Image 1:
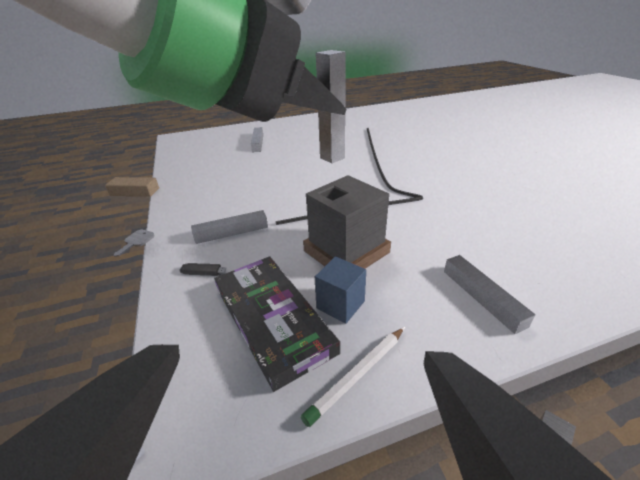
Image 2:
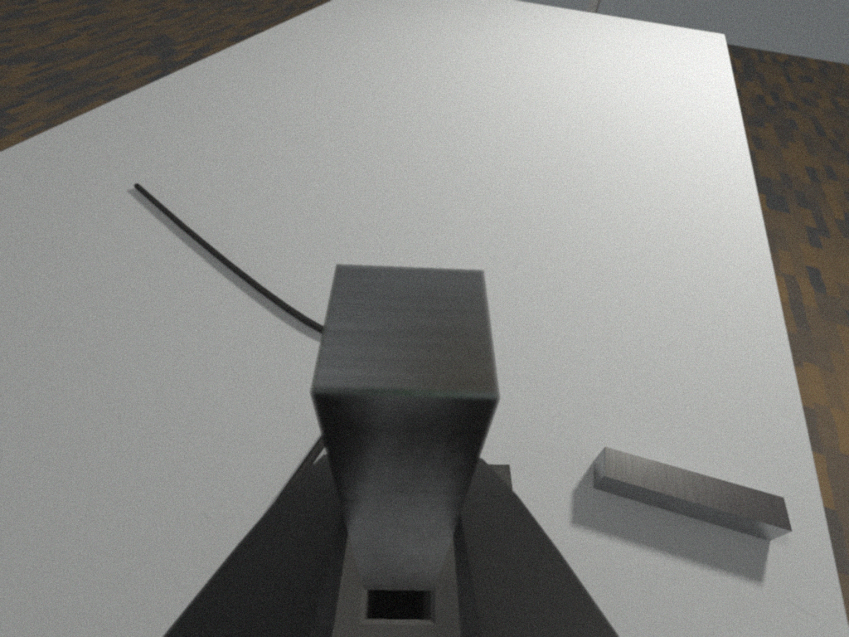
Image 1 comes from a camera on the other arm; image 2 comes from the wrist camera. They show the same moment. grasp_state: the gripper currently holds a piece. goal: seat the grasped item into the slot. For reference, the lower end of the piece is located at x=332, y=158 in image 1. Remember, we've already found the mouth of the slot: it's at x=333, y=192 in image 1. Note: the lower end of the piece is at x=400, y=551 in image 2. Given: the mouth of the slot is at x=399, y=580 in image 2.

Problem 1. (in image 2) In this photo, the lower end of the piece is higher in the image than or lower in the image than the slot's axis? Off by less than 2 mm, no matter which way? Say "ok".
ok

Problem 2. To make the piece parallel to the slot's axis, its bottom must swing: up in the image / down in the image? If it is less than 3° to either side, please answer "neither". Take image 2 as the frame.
neither

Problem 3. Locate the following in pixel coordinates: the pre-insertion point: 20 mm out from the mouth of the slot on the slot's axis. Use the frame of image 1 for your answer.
x=333, y=174

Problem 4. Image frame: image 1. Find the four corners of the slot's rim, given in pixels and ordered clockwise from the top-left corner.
x=319, y=192, x=333, y=186, x=347, y=192, x=332, y=199

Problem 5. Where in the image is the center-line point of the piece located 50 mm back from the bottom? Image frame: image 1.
x=331, y=101

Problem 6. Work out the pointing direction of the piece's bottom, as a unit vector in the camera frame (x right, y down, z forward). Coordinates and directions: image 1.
[0.04, 0.81, 0.59]

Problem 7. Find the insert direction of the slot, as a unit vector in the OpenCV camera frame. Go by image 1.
[0.04, 0.81, 0.59]

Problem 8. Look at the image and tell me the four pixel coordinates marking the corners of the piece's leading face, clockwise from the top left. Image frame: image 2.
x=369, y=516, x=433, y=517, x=433, y=590, x=363, y=589

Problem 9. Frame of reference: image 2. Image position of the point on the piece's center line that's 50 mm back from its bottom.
x=403, y=470

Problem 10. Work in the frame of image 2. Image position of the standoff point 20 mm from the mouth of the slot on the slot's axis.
x=399, y=565

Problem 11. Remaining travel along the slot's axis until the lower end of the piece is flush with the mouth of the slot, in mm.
35.4 mm

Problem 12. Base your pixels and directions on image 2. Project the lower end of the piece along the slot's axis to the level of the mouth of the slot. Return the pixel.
x=399, y=581

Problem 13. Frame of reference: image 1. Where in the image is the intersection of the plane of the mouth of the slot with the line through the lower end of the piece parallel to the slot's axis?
x=333, y=192
